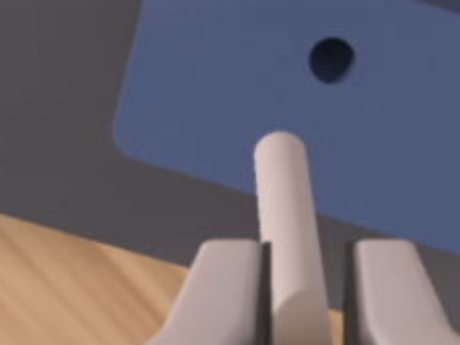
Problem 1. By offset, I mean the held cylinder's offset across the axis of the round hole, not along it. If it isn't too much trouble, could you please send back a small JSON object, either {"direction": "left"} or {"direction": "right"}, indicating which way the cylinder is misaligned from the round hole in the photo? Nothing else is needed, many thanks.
{"direction": "left"}
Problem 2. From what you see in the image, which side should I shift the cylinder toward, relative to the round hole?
The right
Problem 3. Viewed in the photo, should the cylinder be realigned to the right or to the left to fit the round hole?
Right
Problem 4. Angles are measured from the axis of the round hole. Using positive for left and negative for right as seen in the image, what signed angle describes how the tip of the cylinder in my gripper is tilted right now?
4°
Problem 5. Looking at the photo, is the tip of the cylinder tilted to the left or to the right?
To the left.
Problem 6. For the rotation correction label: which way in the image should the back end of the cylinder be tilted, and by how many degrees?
Left, 4°
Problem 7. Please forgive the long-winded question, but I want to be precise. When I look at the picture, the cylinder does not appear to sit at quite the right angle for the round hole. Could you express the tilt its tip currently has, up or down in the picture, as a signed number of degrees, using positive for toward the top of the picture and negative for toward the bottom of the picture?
+11°
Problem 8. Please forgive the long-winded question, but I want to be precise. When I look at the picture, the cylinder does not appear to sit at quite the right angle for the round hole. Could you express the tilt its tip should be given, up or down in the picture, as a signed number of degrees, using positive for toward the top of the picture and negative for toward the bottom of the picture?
-11°
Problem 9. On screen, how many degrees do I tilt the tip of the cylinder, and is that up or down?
11°, down
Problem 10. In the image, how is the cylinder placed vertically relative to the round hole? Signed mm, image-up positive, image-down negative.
-1.4 mm
